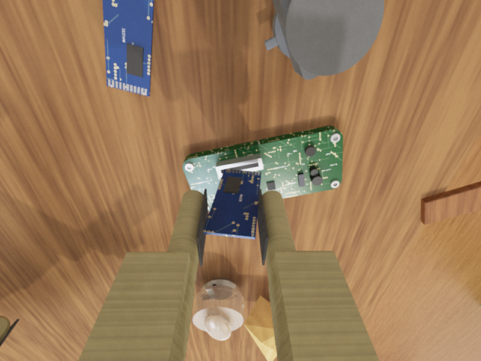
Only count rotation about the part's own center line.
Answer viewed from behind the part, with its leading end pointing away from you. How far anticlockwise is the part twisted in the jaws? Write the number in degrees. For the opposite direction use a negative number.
0.1
